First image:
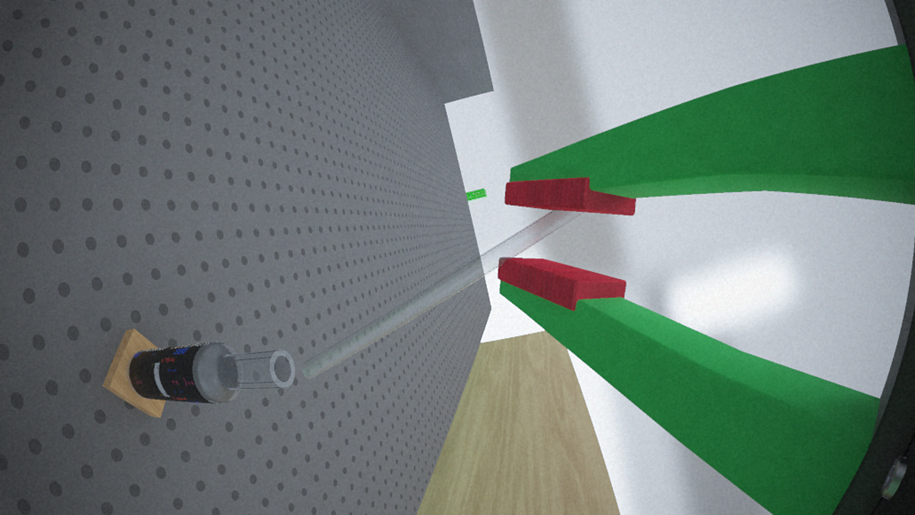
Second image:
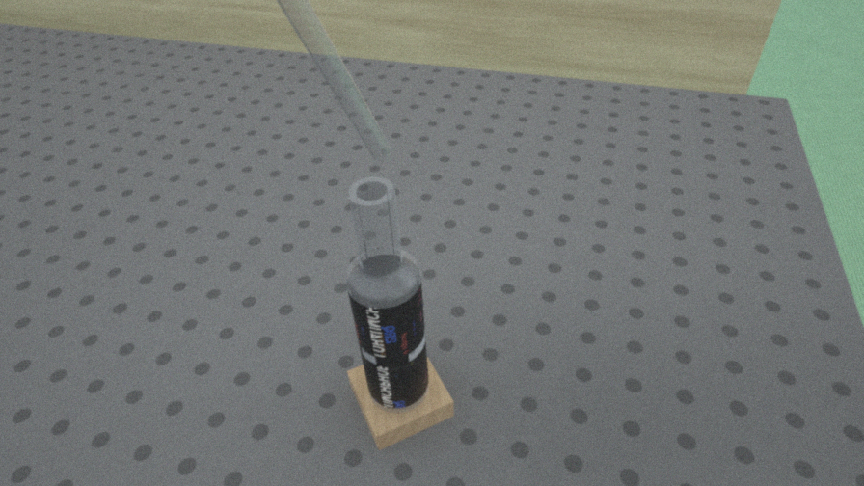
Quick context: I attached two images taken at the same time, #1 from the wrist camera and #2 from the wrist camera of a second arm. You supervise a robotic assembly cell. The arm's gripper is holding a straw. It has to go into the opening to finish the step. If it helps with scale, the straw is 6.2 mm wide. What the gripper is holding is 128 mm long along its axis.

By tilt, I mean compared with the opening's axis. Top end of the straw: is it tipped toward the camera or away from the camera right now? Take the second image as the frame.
toward

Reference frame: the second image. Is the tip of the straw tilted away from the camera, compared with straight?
Yes

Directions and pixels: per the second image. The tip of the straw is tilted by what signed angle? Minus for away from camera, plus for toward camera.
-13°

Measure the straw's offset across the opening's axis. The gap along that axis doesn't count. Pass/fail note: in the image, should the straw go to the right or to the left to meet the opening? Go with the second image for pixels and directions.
To the left

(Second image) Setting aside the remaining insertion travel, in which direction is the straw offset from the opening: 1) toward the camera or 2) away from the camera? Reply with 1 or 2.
1

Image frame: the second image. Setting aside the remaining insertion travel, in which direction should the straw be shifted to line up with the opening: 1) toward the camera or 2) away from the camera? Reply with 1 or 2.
2

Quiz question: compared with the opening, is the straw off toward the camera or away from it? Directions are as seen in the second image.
Toward it

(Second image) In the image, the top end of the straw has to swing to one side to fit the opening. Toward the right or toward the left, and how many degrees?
Toward the right, 17°
